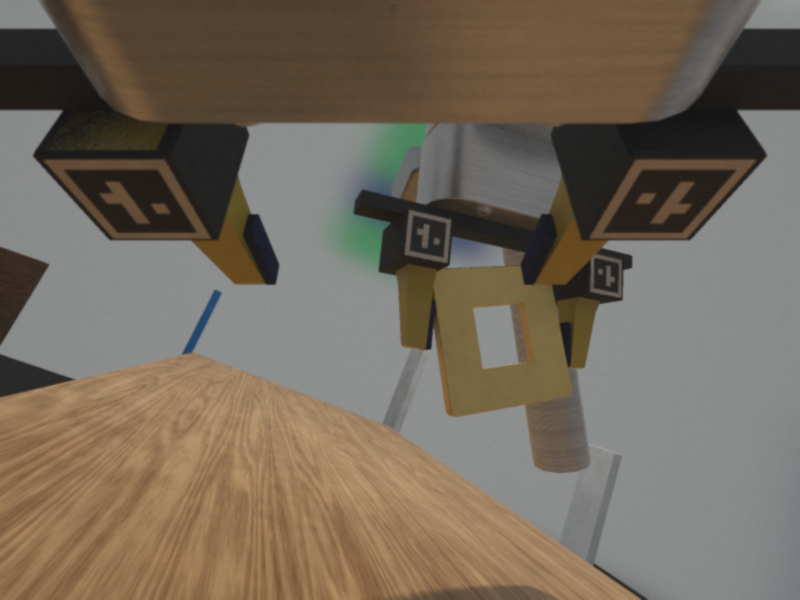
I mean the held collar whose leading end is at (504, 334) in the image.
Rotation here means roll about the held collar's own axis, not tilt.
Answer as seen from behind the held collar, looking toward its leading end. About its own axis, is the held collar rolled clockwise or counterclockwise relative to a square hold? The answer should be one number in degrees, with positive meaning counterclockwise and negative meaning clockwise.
-13
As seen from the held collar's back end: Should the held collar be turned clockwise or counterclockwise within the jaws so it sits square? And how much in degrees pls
Counterclockwise, 13 degrees
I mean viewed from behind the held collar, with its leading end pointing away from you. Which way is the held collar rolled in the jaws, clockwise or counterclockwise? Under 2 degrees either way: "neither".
Clockwise
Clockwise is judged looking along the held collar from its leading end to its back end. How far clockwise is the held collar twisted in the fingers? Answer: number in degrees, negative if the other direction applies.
-13
